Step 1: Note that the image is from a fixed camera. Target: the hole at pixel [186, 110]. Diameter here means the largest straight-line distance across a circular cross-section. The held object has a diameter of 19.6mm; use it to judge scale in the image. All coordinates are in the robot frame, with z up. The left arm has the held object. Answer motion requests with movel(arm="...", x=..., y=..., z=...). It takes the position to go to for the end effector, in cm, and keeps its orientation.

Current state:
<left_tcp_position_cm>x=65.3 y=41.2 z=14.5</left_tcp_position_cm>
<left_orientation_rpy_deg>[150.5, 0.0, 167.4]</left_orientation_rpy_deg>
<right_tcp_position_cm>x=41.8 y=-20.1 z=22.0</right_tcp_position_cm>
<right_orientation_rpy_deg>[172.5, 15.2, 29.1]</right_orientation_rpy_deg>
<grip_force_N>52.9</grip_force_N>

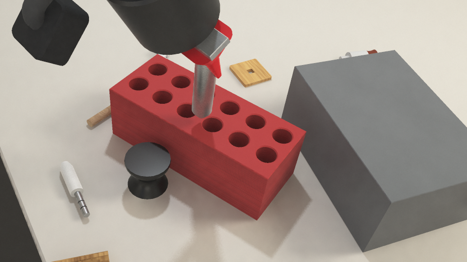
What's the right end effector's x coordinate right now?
41.8 cm
